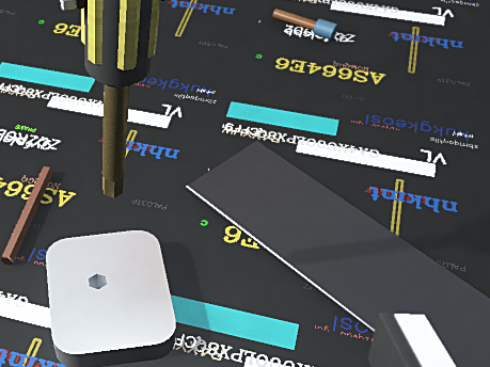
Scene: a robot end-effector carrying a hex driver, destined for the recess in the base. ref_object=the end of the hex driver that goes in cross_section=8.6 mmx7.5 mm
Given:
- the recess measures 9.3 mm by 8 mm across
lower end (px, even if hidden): (112, 190)
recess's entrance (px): (97, 281)
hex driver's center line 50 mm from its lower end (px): (116, 89)
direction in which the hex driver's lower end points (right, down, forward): [-0.06, 0.53, 0.84]
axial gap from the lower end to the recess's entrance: 54.7 mm
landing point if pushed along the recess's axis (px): (118, 276)

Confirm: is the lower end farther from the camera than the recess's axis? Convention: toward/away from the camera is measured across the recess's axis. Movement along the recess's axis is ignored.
yes

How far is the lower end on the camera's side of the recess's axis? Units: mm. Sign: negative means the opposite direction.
-2.2

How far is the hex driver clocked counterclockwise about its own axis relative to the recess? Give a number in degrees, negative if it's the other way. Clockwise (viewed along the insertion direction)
0

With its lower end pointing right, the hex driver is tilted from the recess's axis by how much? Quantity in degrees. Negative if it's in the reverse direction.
-4

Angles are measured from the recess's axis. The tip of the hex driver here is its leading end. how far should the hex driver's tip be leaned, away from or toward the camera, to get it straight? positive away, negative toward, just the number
-4°

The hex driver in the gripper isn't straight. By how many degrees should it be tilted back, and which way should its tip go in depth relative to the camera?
4°, tip toward the camera
